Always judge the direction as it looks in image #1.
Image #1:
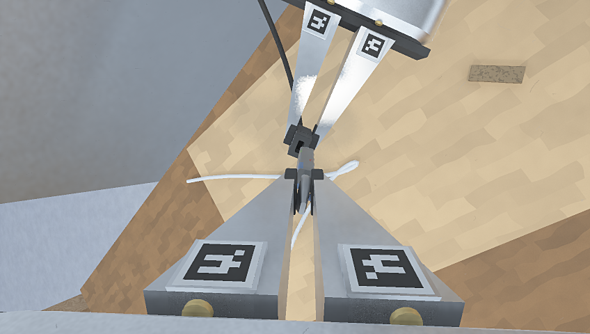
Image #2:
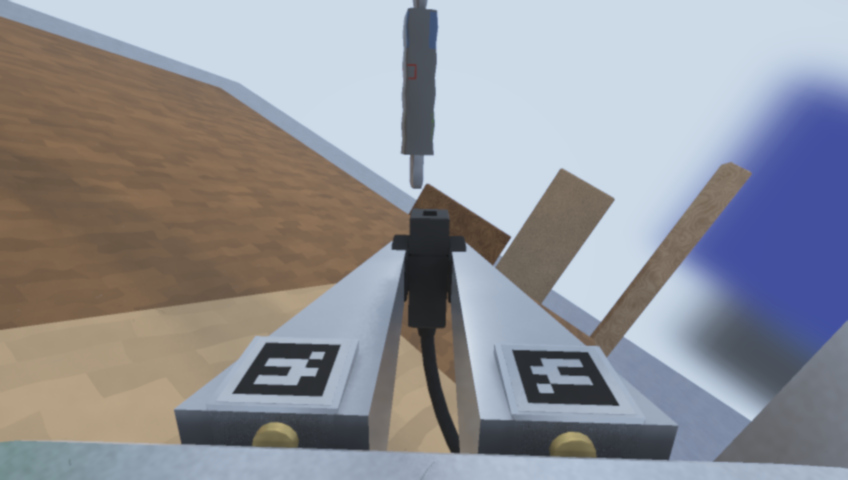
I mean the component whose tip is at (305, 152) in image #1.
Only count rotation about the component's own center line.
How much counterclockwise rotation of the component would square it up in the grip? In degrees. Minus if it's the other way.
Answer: 11
